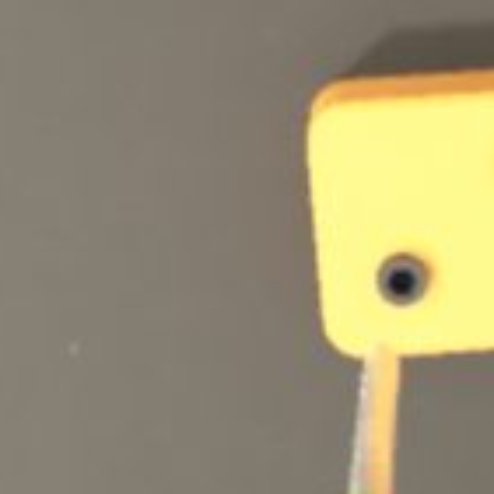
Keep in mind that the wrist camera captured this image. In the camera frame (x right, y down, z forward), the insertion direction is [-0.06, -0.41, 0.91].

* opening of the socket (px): (402, 282)
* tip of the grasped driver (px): (381, 354)
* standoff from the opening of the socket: 29.9 mm
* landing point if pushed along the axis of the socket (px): (377, 282)
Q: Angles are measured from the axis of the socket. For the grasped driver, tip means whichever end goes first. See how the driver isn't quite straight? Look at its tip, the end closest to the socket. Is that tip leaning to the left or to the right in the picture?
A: Right
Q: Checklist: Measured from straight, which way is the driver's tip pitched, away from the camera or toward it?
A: The tip is pitched 8.8° away from the camera.
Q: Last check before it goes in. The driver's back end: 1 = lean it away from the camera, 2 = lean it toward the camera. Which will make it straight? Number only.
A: 1
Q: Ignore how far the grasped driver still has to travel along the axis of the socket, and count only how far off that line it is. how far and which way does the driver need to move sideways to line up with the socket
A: 3.9 mm right
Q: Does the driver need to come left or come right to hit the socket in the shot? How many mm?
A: Right, 3.9 mm
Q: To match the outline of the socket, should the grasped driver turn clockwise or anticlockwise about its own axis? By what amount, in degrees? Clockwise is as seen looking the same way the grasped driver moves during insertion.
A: Hard to tell from this view: somewhere between 20.0 degrees clockwise and 10.0 degrees anticlockwise. A closer look or another angle would help.
